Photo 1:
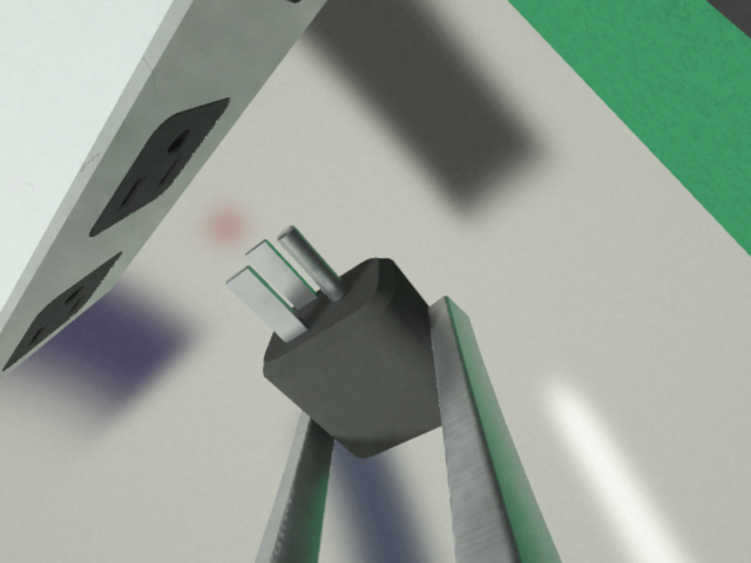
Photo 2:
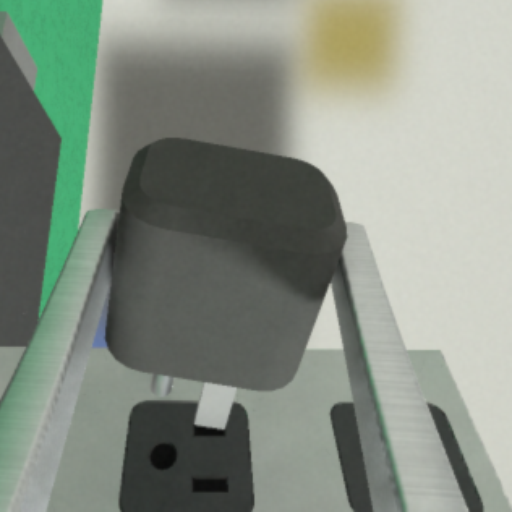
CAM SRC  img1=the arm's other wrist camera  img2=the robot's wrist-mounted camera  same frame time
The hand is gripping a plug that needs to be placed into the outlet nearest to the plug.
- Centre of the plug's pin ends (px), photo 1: (263, 246)
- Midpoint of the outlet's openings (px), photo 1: (164, 164)
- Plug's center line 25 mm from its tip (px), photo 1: (338, 325)
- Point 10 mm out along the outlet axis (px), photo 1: (208, 200)
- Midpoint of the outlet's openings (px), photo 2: (187, 455)
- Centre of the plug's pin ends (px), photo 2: (187, 392)
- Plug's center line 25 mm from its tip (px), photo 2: (207, 310)
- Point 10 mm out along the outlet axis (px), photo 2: (187, 429)
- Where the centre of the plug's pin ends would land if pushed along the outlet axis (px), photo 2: (187, 456)
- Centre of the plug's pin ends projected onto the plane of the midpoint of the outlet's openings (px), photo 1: (164, 163)
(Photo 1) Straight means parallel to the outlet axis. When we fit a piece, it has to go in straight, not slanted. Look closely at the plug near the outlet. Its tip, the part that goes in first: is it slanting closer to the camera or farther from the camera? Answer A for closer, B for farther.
A
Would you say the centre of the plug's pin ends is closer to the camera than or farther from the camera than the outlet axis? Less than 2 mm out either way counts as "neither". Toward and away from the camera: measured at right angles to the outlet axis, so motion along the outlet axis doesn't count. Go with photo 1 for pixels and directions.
neither
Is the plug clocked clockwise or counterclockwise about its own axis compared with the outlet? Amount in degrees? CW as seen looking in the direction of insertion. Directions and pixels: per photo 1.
4° clockwise
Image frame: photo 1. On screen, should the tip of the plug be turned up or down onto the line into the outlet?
down
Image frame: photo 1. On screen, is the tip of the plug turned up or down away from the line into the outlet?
up
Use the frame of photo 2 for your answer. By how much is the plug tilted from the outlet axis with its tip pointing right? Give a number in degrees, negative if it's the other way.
-9
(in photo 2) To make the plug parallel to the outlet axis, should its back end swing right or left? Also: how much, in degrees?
9° left
